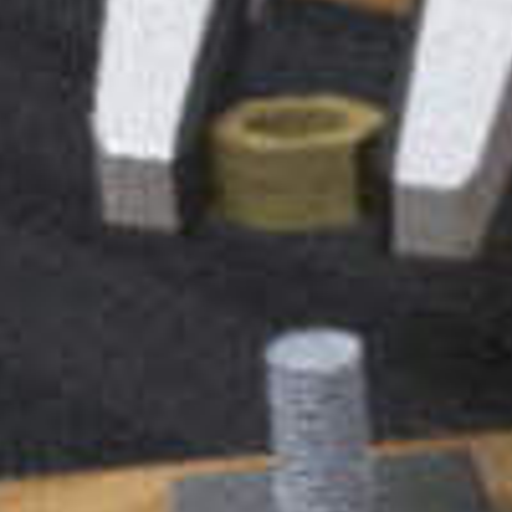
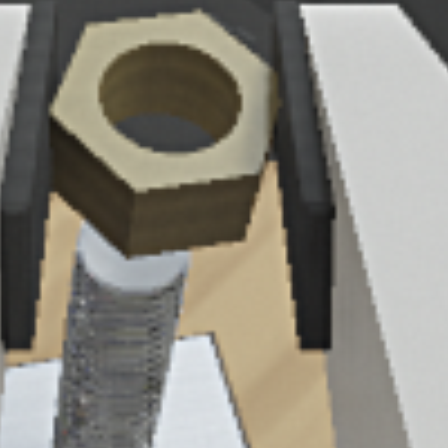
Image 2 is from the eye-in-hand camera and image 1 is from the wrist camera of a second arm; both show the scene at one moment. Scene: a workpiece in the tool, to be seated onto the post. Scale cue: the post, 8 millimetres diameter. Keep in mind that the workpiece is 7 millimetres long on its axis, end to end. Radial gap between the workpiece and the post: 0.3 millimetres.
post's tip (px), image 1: [314, 347]
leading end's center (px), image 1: [303, 204]
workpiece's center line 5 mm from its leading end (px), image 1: [298, 144]
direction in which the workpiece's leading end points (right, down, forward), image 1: [0.01, 0.89, 0.45]
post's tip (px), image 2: [134, 244]
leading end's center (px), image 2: [158, 167]
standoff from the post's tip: 11.3 mm
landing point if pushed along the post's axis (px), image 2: [141, 276]
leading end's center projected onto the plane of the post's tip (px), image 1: [313, 336]
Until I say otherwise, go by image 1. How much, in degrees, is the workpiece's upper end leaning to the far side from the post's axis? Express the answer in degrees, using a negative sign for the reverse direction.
1
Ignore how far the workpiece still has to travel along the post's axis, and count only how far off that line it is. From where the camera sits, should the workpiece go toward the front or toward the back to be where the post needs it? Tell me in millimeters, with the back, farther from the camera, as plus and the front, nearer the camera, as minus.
-2.6 mm
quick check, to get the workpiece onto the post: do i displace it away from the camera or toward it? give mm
toward the camera, 2.6 mm
